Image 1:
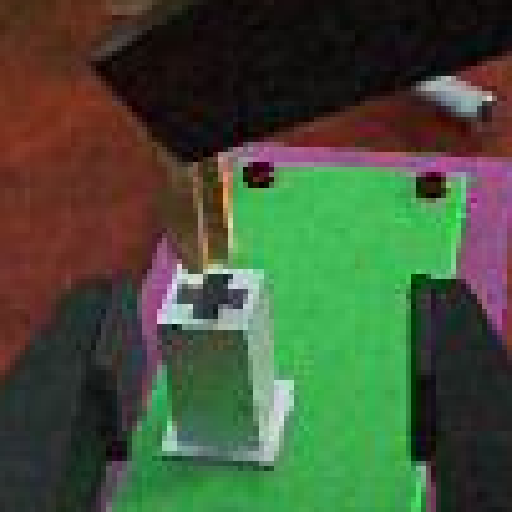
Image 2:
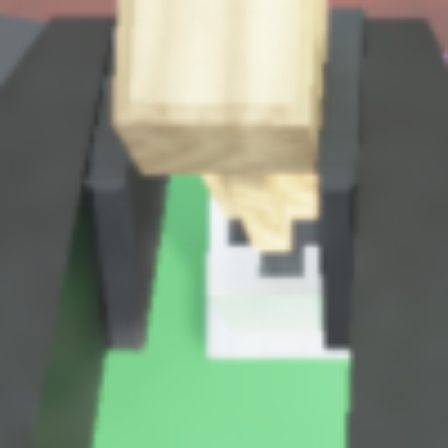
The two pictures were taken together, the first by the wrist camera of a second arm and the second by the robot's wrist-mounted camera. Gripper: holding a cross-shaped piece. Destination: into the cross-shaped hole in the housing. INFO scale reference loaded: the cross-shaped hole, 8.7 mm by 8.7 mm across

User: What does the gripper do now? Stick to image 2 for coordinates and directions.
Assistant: It's lined up and straight, so slide it straight in.
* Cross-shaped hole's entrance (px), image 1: (211, 296)
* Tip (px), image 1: (202, 252)
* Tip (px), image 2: (274, 201)
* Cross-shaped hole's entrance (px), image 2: (282, 223)
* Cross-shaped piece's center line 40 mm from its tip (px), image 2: (228, 68)
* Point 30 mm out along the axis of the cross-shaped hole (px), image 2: (253, 138)
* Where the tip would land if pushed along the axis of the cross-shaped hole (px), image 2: (280, 219)
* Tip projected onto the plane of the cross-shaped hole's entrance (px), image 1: (208, 297)
